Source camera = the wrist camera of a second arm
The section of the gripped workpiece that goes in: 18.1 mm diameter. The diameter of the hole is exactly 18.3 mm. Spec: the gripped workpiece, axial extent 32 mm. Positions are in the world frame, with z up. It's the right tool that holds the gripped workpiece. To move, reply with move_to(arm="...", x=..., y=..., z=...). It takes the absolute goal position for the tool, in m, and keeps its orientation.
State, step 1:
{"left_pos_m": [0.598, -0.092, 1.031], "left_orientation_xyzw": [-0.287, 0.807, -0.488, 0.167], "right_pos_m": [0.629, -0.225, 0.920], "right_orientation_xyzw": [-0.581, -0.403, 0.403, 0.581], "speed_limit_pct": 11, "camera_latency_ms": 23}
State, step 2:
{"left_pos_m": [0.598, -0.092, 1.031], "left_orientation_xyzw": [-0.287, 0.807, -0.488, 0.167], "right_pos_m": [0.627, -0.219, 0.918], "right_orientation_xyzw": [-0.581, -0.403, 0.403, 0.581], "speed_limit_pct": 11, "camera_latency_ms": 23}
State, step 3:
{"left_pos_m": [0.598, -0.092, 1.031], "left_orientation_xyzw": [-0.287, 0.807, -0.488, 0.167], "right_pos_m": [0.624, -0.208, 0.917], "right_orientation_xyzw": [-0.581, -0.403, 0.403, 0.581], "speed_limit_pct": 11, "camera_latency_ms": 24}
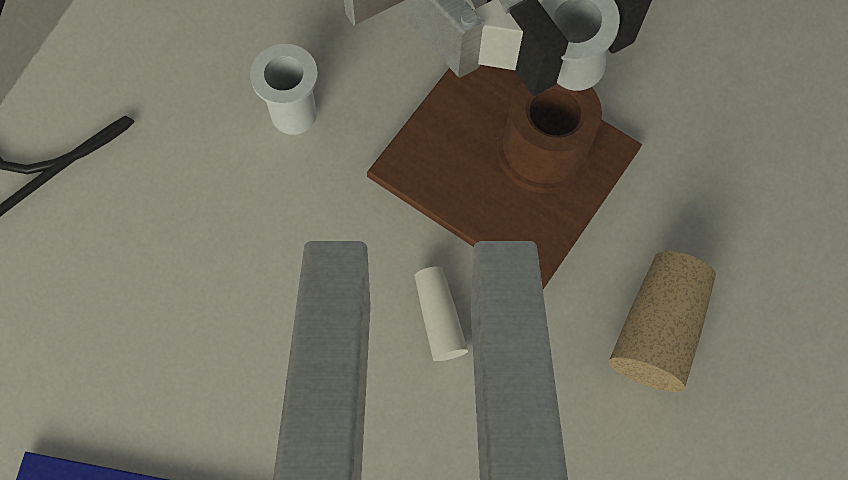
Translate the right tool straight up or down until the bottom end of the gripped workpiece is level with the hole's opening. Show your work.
Now at [0.624, -0.208, 0.917]
Move by [0.000, 0.000, -0.026]
x: 0.624 + 0.000 = 0.624
y: -0.208 + 0.000 = -0.208
z: 0.917 - 0.026 = 0.891
=> move_to(arm="right", x=0.624, y=-0.208, z=0.891)

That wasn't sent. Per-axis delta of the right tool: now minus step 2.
[-0.003, 0.011, -0.001]

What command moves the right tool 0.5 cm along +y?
move_to(arm="right", x=0.624, y=-0.203, z=0.917)
